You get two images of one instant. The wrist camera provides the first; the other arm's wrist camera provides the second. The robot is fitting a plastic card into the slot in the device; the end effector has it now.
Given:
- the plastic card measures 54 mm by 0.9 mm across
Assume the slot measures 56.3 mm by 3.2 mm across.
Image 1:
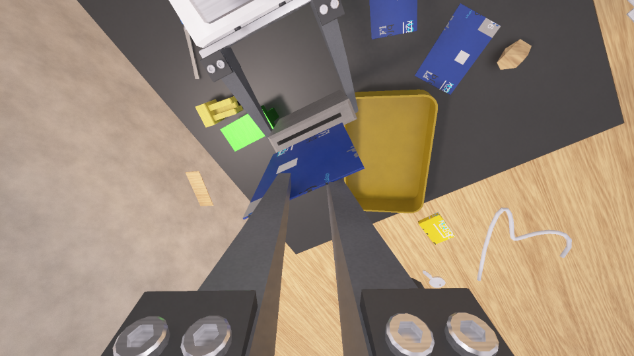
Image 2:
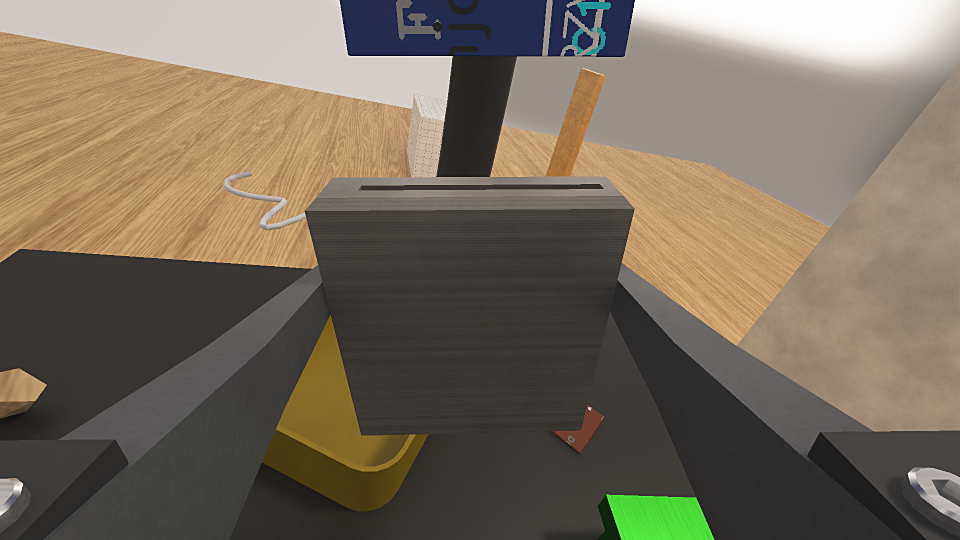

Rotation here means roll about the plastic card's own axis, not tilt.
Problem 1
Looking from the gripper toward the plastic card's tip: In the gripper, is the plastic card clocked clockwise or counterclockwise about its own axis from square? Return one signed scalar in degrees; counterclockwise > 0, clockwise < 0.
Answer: 26

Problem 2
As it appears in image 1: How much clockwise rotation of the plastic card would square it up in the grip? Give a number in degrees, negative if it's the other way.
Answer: 26

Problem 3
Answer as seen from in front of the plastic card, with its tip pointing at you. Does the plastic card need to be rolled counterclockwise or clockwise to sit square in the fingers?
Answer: counterclockwise
